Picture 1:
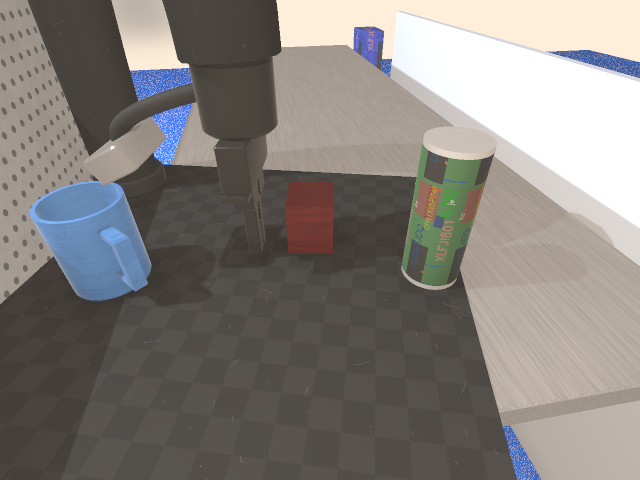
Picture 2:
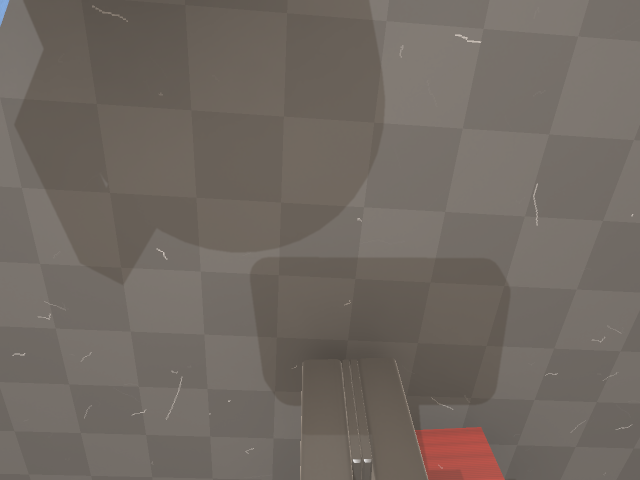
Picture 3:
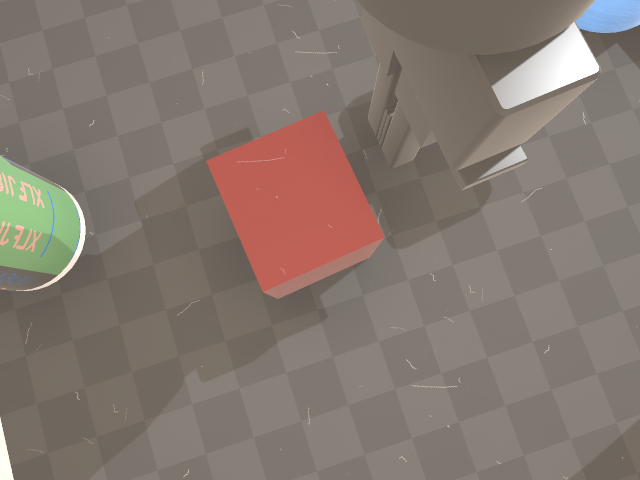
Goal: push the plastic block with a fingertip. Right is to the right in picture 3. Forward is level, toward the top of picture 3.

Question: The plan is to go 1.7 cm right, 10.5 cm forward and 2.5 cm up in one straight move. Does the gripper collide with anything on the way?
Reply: No.
